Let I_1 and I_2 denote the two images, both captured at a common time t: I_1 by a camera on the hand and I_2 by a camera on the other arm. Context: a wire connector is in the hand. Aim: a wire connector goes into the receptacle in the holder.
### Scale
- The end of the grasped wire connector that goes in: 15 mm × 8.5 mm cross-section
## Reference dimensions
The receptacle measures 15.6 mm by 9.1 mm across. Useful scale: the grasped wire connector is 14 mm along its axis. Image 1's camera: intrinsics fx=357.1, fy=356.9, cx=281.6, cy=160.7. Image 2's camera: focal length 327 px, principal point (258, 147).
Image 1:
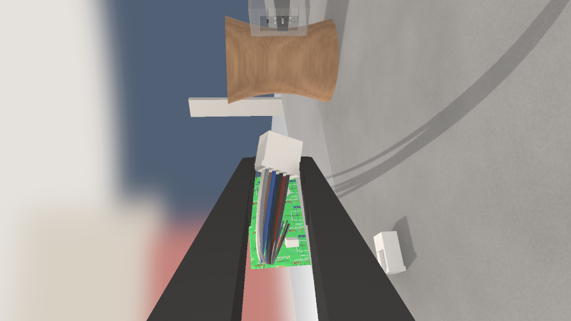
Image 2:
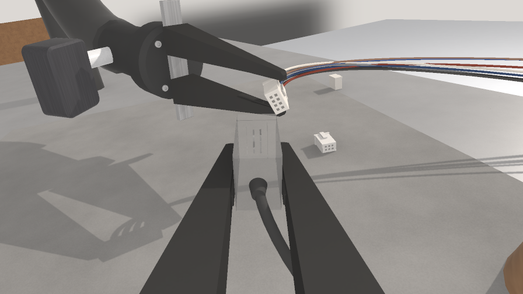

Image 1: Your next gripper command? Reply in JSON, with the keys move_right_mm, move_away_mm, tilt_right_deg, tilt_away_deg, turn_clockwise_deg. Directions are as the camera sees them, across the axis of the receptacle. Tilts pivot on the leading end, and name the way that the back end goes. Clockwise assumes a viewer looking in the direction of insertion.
{"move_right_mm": 0.0, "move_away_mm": -11.7, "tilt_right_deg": 9, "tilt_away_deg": 1, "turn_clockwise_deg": -27}
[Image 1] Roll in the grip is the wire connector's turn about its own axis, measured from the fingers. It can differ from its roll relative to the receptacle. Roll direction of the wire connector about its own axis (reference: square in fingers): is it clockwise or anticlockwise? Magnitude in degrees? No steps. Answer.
27 degrees clockwise
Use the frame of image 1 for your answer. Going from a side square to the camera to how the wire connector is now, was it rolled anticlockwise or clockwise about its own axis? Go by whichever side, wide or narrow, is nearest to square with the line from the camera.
clockwise
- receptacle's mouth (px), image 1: (279, 23)
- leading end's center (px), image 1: (281, 138)
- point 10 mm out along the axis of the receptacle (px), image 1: (279, 45)
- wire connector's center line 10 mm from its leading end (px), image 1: (277, 162)
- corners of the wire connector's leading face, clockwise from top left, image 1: (259, 135), (269, 129), (303, 141), (292, 146)
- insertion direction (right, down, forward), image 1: [-0.02, -0.96, 0.28]
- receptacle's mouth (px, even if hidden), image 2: (257, 137)
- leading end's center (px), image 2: (277, 102)
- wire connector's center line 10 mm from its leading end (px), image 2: (275, 93)
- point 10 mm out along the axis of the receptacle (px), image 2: (256, 128)
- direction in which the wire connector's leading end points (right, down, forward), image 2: [0.03, 0.62, -0.79]
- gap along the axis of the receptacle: 44.2 mm
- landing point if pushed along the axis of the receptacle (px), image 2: (283, 137)
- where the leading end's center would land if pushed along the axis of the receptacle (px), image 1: (279, 41)
